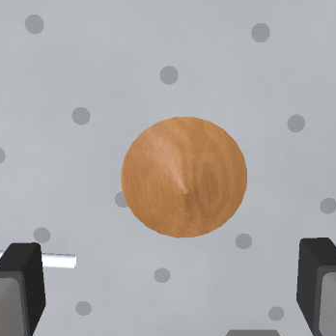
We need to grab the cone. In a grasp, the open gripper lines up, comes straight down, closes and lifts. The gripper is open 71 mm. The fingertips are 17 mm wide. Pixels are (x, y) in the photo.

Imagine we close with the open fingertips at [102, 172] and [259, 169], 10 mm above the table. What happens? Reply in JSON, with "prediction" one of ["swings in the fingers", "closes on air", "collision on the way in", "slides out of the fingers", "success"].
{"prediction": "slides out of the fingers"}
